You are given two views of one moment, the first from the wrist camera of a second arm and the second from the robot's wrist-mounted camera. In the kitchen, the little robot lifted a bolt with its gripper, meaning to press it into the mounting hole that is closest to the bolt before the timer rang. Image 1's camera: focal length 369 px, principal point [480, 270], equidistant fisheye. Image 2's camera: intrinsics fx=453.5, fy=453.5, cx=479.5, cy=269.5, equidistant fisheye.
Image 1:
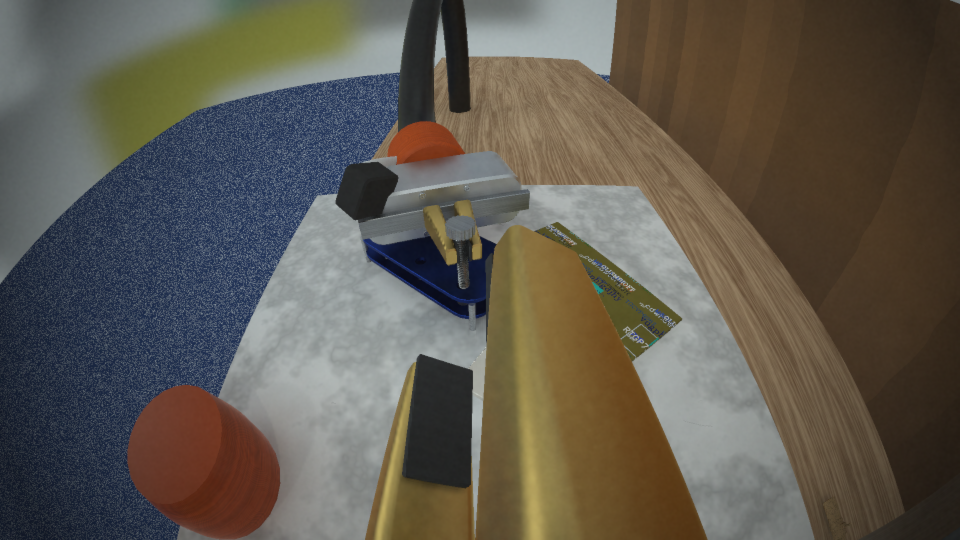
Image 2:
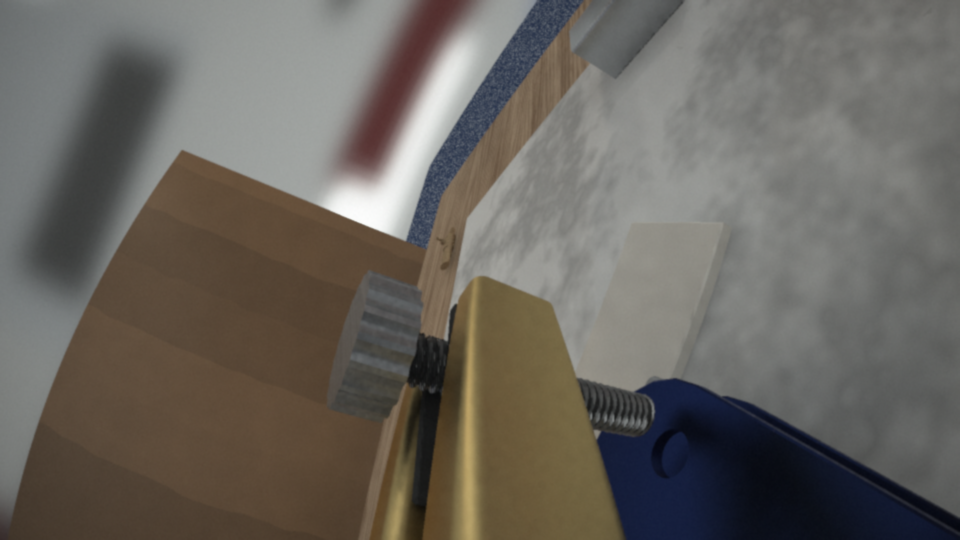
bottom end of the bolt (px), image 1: [464, 285]
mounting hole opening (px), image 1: [462, 285]
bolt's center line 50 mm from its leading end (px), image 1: [460, 226]
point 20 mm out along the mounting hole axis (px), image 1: [461, 264]
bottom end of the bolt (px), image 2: [640, 416]
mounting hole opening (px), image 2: [669, 453]
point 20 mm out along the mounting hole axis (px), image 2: [585, 435]
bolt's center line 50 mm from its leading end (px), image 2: [363, 344]
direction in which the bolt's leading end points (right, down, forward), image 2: [0.88, 0.33, 0.33]
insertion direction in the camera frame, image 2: [0.88, 0.36, 0.30]
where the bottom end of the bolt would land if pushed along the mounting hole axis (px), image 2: [662, 421]
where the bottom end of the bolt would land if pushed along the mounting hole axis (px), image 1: [464, 291]
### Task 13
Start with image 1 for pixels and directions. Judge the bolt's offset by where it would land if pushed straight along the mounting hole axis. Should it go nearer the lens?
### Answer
No
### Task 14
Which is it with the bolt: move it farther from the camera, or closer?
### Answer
Move it farther from the camera, 7 mm.
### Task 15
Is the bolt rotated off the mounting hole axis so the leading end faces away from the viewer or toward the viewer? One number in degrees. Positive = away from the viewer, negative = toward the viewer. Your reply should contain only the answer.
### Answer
-3
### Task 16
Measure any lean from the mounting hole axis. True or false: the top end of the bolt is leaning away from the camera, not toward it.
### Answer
True
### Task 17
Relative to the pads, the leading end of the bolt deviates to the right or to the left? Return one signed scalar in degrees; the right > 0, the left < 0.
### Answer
0
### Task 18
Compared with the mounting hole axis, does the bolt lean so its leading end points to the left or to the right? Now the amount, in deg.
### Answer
0°
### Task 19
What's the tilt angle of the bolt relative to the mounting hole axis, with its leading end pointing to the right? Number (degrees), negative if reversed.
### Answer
0
